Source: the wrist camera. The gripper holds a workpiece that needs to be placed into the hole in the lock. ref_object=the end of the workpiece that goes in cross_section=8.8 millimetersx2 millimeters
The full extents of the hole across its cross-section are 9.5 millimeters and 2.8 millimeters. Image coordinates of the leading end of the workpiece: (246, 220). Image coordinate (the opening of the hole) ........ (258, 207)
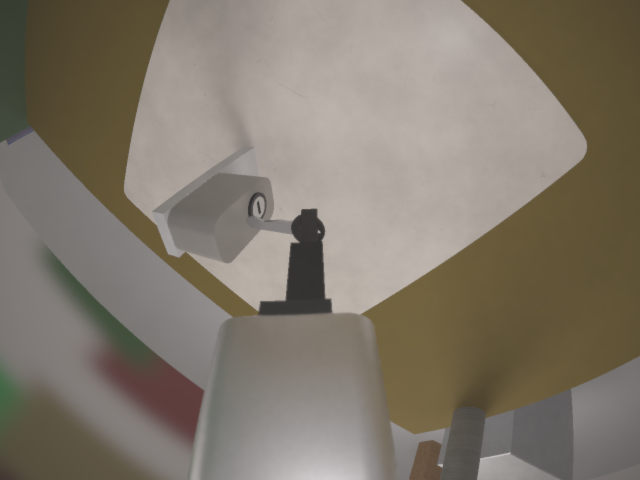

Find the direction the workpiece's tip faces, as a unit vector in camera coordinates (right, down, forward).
[-0.95, -0.15, 0.26]

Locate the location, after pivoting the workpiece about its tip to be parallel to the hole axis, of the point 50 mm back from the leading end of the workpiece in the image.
(320, 234)

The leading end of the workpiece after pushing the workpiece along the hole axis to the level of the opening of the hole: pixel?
(246, 220)

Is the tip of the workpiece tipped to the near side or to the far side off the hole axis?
Near side

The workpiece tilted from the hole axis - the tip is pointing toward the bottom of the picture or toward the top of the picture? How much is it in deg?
Down, 2°

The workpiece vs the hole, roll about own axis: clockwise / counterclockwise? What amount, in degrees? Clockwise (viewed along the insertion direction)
Unclear from this view: probably between 31° clockwise and 2° counterclockwise. A closer look or another angle would help.

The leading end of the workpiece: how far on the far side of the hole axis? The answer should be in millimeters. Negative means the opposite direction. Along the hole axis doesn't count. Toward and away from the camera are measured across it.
-12.4

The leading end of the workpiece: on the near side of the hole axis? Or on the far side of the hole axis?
Near side

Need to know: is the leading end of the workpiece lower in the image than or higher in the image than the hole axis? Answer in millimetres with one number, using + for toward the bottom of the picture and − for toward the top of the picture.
9.6

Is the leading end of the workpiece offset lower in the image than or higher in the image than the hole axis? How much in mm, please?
Lower, 9.6 mm

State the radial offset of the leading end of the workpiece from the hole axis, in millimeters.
15.6 mm
